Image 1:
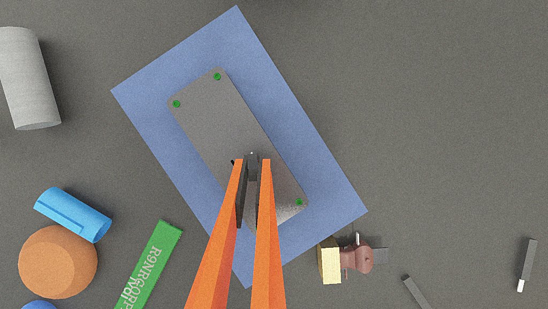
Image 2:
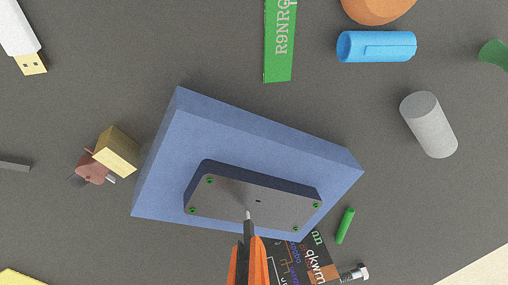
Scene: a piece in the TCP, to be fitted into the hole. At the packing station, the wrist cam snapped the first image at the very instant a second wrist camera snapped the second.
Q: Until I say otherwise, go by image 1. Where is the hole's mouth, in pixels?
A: (233, 162)
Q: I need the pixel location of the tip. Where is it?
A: (251, 154)
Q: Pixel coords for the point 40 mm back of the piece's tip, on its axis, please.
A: (253, 173)
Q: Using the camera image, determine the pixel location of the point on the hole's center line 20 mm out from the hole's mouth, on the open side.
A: (228, 166)
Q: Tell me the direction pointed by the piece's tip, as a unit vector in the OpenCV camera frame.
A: [-0.09, -0.22, 0.97]
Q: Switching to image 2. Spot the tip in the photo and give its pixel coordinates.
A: (247, 211)
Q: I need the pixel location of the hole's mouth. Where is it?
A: (258, 201)
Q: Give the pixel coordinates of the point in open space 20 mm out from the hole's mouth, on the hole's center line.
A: (264, 223)
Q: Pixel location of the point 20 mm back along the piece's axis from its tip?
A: (249, 233)
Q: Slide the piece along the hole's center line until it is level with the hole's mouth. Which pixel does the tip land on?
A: (247, 211)
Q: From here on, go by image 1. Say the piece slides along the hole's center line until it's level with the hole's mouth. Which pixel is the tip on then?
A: (251, 154)
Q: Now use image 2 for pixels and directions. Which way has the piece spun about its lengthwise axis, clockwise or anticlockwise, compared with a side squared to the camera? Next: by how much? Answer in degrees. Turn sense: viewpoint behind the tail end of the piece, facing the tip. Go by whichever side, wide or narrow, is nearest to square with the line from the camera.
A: Unclear from this view: somewhere between 17.0° clockwise and 53.0° anticlockwise. A closer look or another angle would help.
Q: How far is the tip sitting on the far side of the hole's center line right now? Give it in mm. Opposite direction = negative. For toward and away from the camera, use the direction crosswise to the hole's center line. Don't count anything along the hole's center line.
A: 8
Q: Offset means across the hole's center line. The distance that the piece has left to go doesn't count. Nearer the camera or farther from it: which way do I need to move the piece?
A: Nearer the camera.
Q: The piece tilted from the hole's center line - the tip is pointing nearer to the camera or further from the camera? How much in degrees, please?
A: further, 6.6°
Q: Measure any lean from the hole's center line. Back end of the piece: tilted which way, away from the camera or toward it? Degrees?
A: Toward the camera, 6.6°
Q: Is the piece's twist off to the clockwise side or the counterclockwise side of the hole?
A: clockwise
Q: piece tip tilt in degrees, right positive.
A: 7.7
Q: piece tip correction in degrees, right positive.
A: -7.7
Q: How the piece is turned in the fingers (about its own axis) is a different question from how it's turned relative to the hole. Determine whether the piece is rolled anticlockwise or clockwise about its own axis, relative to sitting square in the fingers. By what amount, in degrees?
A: Hard to tell from this view: somewhere between 12.0° clockwise and 27.0° anticlockwise. I'd look again from closer, or from another side.
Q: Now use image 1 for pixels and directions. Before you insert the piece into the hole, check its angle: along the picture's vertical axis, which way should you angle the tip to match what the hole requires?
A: Down
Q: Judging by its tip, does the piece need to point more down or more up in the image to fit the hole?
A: down
